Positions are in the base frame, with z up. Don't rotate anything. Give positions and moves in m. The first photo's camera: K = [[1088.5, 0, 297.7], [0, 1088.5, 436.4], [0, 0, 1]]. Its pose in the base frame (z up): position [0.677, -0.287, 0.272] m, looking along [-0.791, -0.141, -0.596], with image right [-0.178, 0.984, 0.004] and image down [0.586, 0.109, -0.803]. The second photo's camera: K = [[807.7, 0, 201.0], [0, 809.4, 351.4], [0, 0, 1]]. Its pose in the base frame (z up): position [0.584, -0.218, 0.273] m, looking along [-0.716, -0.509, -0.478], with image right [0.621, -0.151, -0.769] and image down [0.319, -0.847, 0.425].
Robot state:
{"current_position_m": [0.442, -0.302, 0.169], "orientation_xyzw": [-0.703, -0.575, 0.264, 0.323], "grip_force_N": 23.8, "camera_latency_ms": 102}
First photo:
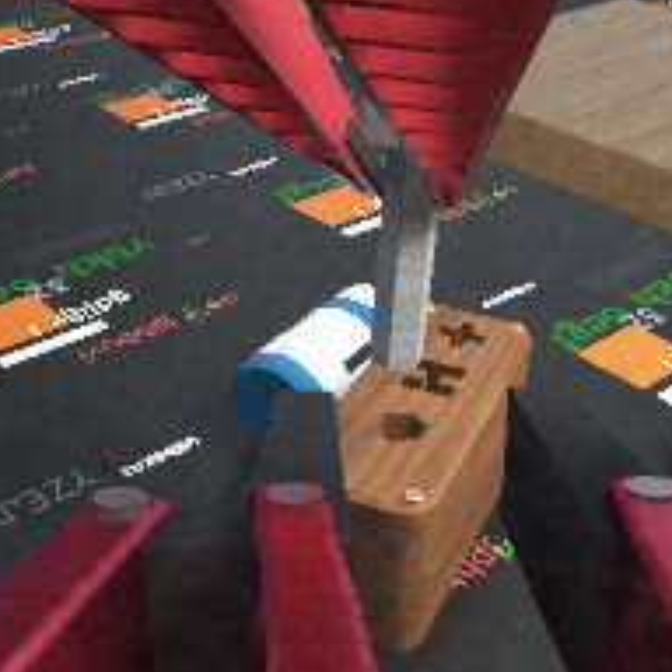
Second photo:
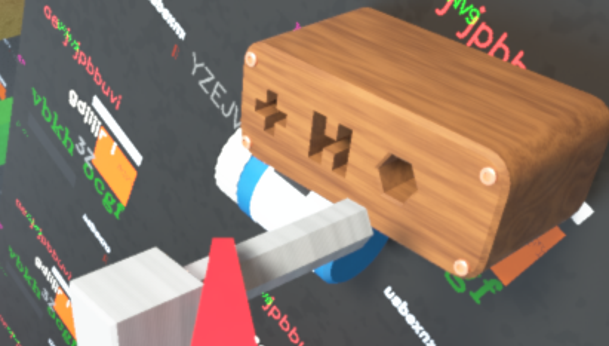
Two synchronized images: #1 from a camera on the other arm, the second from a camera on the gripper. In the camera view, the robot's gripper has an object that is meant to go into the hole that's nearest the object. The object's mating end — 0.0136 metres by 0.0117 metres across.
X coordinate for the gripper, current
0.442
